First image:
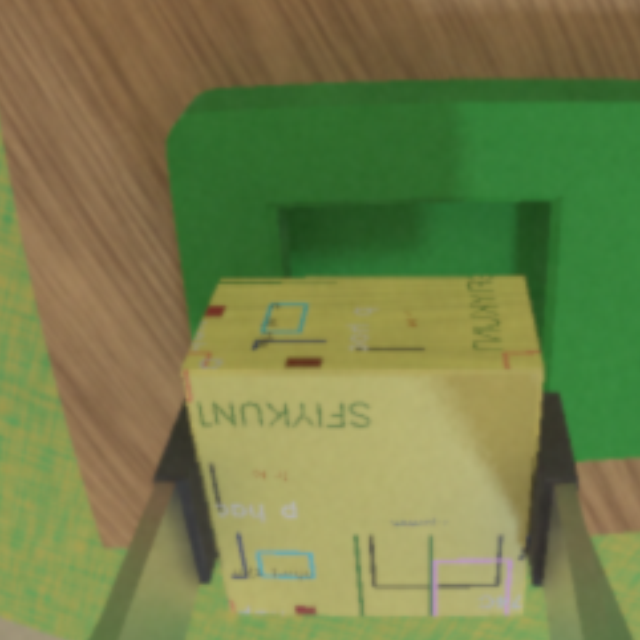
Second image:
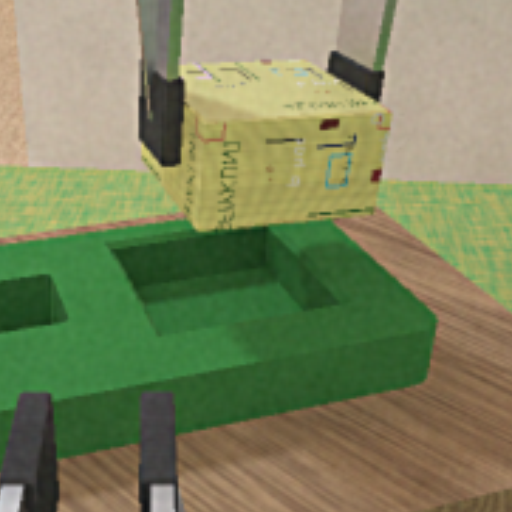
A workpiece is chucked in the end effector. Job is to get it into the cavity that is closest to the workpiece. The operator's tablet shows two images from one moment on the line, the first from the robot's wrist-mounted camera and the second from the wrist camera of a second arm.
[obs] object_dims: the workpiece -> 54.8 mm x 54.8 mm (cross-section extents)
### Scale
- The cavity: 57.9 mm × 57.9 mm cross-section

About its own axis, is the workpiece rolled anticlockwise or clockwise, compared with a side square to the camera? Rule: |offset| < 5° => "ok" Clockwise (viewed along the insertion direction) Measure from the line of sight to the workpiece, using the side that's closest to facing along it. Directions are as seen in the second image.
anticlockwise
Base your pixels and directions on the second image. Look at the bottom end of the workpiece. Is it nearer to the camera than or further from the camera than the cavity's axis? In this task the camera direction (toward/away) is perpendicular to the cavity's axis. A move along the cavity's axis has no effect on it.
further
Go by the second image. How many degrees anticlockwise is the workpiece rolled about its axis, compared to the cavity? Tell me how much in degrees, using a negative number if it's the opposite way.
0.0
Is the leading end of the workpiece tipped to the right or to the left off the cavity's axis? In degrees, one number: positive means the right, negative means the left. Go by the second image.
-2.8
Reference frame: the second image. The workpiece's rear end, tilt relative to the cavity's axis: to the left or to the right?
right
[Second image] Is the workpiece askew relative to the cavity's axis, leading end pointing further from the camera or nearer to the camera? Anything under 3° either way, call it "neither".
neither
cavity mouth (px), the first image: (416, 328)
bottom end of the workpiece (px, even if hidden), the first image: (376, 401)
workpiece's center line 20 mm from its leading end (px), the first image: (371, 466)
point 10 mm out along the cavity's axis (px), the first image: (418, 352)
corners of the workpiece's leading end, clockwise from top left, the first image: (225, 280), (519, 278), (507, 503), (257, 502)
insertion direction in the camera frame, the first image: [-0.05, -0.47, 0.88]
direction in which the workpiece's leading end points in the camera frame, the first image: [0.00, -0.47, 0.88]
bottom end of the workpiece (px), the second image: (250, 187)
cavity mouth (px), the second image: (220, 270)
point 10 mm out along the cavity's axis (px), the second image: (221, 242)
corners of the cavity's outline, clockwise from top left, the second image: (112, 244), (267, 221), (344, 300), (162, 331)
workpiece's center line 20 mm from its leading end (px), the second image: (257, 125)
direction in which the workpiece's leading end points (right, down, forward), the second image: [-0.04, 0.87, 0.50]
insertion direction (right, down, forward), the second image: [0.01, 0.86, 0.51]
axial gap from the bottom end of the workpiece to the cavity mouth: 2.8 cm
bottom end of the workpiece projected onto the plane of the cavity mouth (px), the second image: (246, 266)
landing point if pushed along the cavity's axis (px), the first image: (376, 330)
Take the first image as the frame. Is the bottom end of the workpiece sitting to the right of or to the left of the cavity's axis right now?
left
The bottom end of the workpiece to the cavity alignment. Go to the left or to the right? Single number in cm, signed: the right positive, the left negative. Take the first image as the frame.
+0.9
